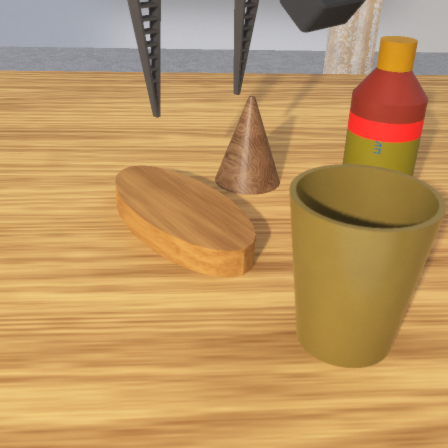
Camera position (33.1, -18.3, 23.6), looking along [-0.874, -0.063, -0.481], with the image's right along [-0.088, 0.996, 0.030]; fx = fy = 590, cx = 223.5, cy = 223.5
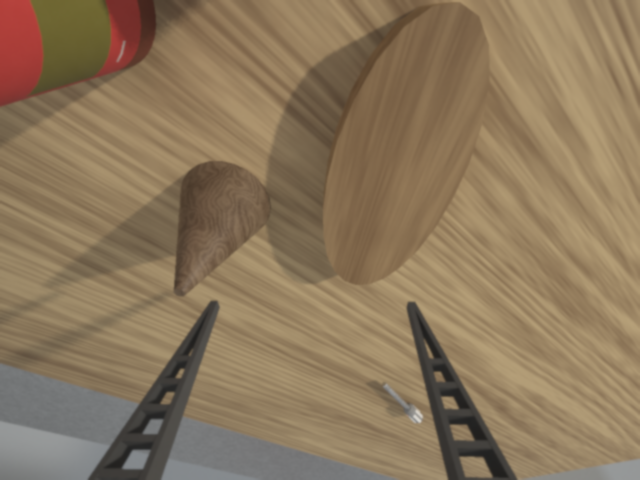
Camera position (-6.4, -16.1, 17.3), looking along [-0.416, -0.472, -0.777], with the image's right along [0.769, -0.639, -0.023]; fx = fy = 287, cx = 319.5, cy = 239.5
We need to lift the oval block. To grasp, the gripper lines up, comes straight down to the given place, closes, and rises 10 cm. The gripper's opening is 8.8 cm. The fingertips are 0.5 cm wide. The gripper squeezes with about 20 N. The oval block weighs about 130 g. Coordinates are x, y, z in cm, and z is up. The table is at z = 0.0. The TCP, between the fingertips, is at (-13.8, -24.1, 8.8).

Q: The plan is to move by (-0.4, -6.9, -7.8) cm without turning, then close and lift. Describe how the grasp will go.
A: A finger catches its edge, and pushes it aside.
